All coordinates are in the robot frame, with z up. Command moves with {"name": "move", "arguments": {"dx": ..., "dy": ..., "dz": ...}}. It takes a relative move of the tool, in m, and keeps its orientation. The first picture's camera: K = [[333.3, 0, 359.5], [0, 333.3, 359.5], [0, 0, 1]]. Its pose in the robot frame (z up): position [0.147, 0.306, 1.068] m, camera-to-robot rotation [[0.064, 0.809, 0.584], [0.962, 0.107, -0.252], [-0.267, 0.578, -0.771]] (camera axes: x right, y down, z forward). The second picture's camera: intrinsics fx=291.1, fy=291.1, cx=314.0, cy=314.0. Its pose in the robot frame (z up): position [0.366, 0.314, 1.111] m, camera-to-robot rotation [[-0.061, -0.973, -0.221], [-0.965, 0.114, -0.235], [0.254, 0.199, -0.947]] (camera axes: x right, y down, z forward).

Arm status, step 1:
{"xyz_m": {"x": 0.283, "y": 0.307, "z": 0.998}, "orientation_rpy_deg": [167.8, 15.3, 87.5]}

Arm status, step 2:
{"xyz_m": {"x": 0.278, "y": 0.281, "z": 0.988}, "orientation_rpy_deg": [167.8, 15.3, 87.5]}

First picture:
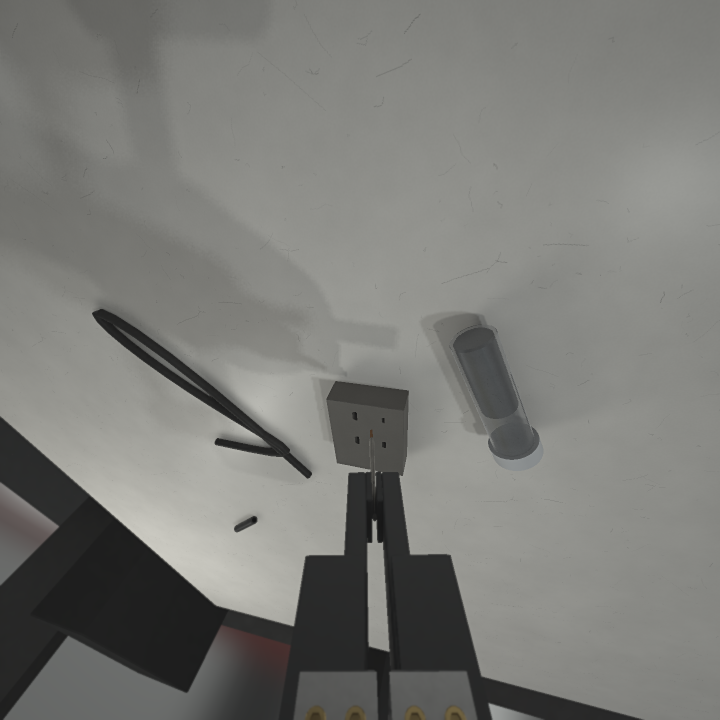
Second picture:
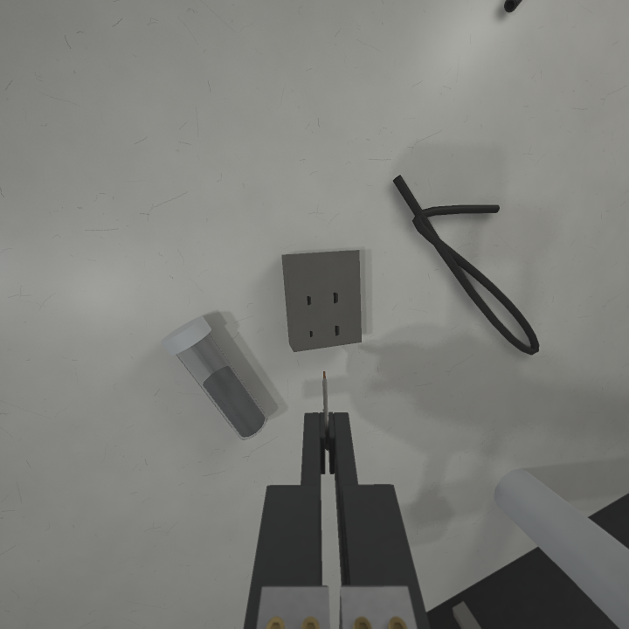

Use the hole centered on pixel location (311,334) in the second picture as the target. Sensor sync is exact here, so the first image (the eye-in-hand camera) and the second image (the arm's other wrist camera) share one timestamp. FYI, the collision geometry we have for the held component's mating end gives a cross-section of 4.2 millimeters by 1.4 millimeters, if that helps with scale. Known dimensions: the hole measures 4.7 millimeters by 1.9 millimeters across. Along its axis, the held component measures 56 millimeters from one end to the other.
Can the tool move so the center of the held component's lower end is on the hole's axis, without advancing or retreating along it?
{"name": "move", "arguments": {"dx": 0.019, "dy": 0.000, "dz": 0.000}}
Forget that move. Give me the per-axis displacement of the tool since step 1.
{"x": -0.005, "y": -0.026, "z": -0.010}
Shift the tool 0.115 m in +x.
{"name": "move", "arguments": {"dx": 0.115, "dy": 0.000, "dz": 0.000}}
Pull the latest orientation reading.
[167.8, 15.3, 87.5]
